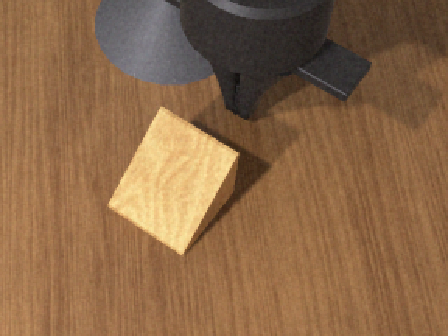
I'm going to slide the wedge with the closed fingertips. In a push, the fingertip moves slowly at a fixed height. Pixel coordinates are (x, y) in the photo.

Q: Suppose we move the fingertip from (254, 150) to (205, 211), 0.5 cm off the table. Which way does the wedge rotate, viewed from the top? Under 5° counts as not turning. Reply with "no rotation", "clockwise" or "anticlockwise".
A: clockwise

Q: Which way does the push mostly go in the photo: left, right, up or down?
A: down
